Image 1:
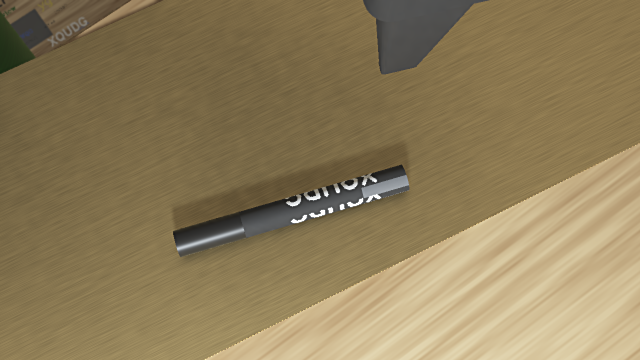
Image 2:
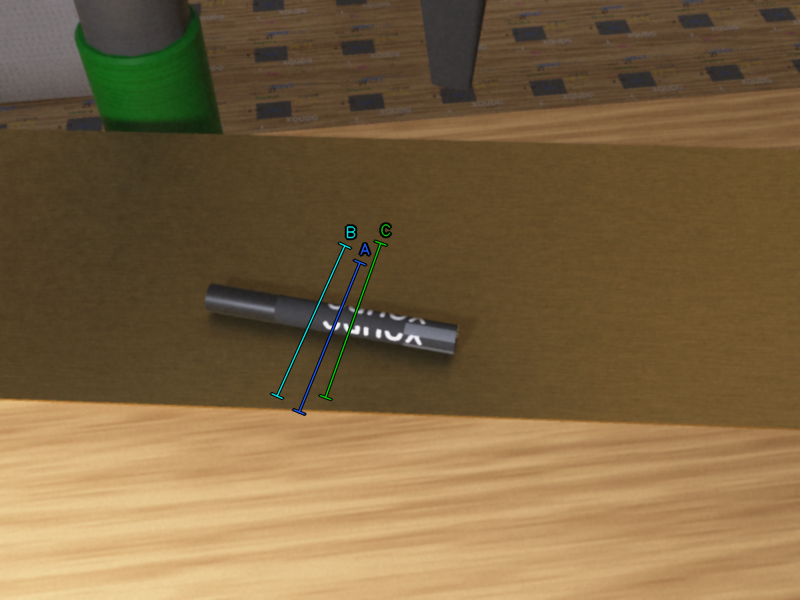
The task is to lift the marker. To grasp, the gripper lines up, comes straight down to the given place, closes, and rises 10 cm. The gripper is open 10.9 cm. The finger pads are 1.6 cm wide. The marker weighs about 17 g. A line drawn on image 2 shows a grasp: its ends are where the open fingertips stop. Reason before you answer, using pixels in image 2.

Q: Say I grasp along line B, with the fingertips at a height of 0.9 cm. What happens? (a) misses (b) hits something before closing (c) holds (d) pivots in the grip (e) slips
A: Open fingertips: (277, 396) and (344, 245)
Way in: clear.
The fingers overlap it by 0.7 cm from their tips.
Width at the pads: 1.6 cm
Once gripped, the pads press on it about 10° from head-on.
Weight: about 17 g
Center of mass: (330, 317), 1.0 cm horizontally from the middle of where it's gripped
The pads can hold that.
Answer: c
